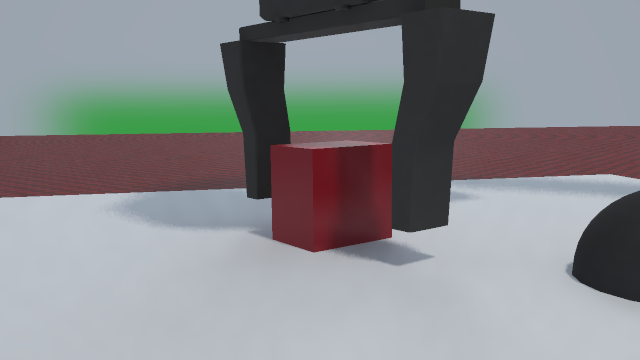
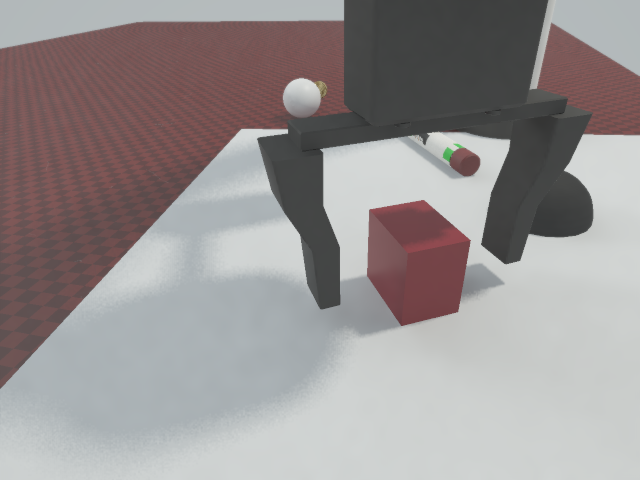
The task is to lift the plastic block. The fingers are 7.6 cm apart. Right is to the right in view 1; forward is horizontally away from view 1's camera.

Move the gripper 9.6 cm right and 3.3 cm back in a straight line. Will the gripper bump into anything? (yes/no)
yes
